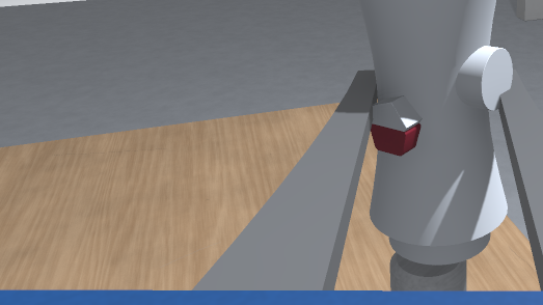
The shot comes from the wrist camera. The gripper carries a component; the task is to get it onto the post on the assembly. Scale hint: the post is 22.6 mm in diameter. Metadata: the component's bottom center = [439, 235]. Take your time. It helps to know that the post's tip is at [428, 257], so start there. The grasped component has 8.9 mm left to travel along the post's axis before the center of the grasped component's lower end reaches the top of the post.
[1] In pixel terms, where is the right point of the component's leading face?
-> [490, 233]

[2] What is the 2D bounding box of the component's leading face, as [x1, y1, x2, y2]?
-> [389, 209, 490, 265]

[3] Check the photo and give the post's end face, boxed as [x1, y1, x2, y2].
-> [396, 239, 459, 276]

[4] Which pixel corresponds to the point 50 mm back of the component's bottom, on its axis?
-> [431, 69]

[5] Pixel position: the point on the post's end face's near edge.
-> [428, 276]

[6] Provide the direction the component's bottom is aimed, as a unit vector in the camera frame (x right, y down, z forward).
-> [0.05, 0.95, 0.31]

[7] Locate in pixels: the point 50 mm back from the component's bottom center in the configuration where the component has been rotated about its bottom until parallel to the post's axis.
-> [438, 69]

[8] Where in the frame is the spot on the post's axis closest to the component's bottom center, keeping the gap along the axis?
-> [427, 230]

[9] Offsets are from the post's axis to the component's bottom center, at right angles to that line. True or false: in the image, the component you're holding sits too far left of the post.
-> False

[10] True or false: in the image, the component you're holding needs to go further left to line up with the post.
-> True

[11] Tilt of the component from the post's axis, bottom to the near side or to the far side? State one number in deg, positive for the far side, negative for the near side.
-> 0

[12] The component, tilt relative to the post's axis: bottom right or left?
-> Right

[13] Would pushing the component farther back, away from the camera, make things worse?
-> No

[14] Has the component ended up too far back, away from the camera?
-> No

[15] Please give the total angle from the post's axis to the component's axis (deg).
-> 2°
